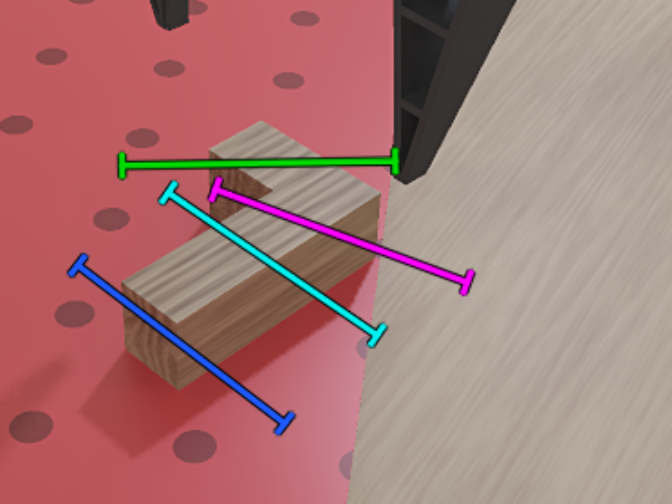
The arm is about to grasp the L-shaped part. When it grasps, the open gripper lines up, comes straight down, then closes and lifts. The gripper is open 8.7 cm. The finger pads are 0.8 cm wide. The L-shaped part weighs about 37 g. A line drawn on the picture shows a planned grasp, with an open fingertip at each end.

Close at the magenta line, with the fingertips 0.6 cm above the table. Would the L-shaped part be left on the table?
Yes.
